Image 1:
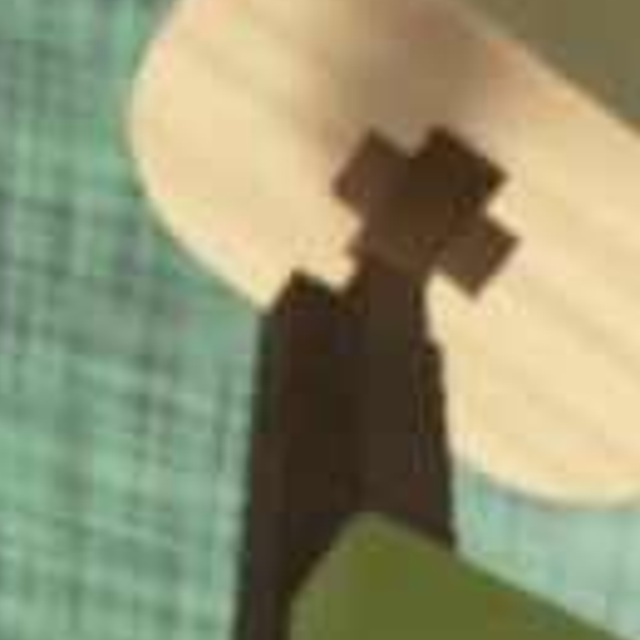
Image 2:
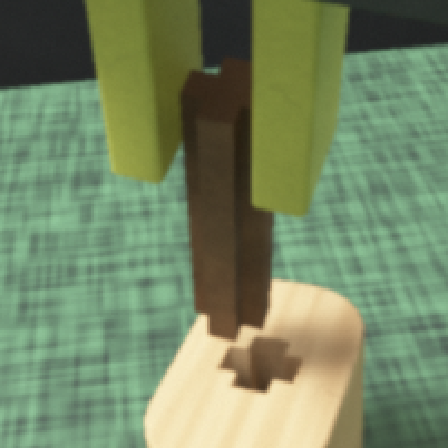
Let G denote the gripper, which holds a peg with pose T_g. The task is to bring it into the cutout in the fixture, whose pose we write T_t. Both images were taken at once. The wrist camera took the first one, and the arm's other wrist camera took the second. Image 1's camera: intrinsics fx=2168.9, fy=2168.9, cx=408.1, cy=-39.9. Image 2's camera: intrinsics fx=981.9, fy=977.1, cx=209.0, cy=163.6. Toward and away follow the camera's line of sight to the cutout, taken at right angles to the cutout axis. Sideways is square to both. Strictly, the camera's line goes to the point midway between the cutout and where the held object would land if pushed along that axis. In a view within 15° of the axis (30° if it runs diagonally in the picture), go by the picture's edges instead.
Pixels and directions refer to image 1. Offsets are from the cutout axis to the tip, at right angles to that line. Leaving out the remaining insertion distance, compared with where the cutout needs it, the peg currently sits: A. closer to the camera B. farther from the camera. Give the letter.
B
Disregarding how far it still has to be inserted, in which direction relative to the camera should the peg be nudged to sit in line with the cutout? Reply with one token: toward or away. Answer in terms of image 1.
toward
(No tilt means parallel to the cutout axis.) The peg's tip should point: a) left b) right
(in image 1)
b
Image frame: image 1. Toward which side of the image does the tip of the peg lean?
Left
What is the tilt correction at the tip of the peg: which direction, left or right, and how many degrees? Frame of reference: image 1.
Right, 16.4°
